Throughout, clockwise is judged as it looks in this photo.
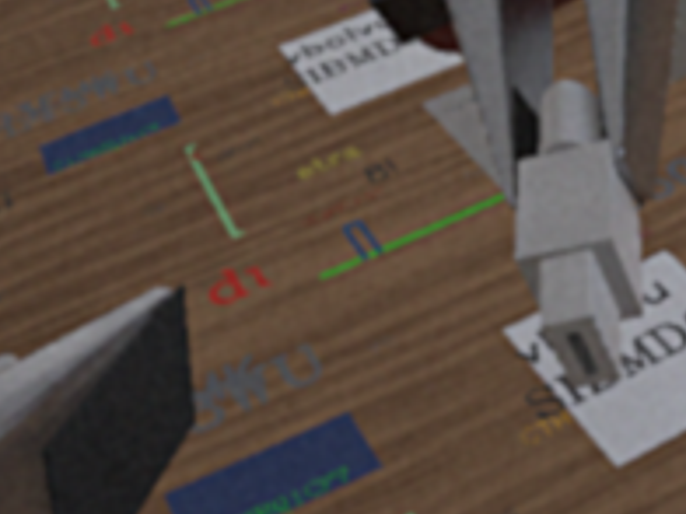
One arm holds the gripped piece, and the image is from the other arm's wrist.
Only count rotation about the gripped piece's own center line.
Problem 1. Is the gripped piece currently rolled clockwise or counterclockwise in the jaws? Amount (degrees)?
clockwise, 11.7°
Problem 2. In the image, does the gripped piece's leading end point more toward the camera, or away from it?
toward
